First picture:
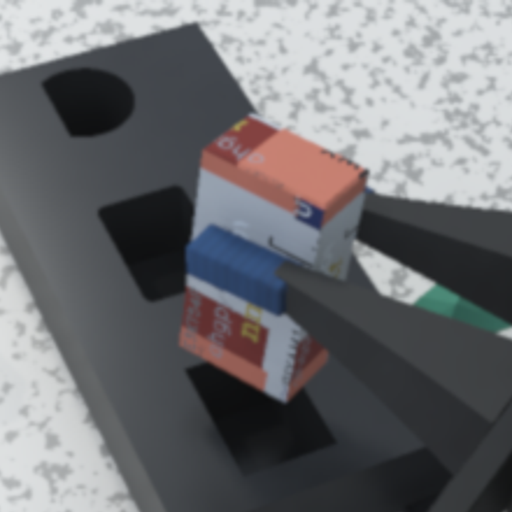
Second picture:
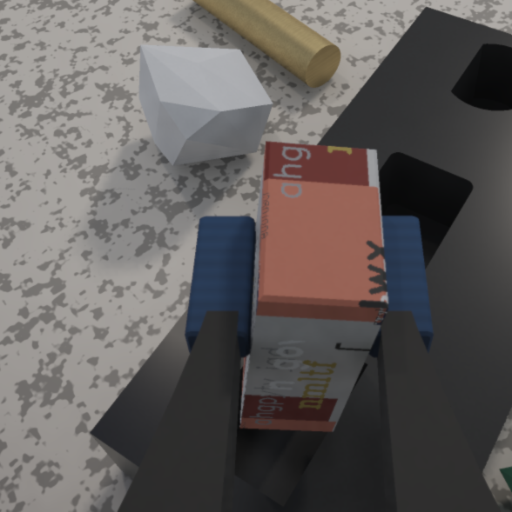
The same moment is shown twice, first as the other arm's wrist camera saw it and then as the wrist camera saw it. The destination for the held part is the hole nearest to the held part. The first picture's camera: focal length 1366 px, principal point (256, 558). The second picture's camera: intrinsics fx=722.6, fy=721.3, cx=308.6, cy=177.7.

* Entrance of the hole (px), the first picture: (259, 405)
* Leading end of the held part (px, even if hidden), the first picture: (253, 355)
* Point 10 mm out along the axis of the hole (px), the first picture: (260, 377)
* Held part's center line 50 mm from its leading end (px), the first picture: (287, 160)
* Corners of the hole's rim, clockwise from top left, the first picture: (183, 369), (274, 338), (337, 443), (243, 477)
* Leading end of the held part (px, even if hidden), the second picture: (287, 360)
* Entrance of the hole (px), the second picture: (280, 403)
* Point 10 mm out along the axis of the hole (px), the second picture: (276, 384)
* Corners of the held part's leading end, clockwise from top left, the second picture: (250, 299), (327, 303), (329, 429), (243, 425)
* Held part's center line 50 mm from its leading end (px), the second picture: (322, 218)
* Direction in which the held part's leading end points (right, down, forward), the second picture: [-0.12, 0.61, 0.78]
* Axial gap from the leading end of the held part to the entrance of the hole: 12.5 mm
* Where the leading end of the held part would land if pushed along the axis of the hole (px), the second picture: (292, 385)
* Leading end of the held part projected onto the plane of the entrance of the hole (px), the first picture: (251, 391)
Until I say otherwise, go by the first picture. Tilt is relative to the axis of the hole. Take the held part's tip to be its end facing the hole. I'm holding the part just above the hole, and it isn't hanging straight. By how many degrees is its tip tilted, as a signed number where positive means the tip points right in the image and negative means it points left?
-6°
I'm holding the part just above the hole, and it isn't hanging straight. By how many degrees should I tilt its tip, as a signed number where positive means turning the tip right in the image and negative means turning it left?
6°
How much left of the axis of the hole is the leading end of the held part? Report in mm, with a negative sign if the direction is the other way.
+1.9
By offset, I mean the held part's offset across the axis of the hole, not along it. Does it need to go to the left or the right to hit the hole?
right
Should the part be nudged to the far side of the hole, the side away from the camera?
No
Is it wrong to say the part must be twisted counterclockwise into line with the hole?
Yes
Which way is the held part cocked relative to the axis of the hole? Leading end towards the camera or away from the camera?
Towards
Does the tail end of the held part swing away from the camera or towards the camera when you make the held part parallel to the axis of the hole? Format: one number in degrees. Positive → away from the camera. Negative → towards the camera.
-8
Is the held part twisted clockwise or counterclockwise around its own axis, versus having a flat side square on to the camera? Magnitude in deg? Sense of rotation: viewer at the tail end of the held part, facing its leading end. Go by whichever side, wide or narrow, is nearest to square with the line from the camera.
Clockwise, 26°
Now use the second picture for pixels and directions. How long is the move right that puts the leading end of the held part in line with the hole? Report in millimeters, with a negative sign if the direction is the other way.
-3.2
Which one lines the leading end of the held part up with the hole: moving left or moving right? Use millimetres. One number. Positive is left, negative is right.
+3.2
